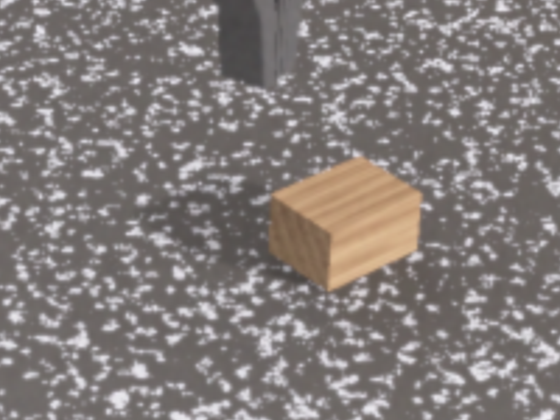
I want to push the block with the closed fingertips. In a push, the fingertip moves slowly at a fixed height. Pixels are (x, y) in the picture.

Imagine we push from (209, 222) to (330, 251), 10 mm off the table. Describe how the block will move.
It slides, and turns counterclockwise by about 55° (seen from above).
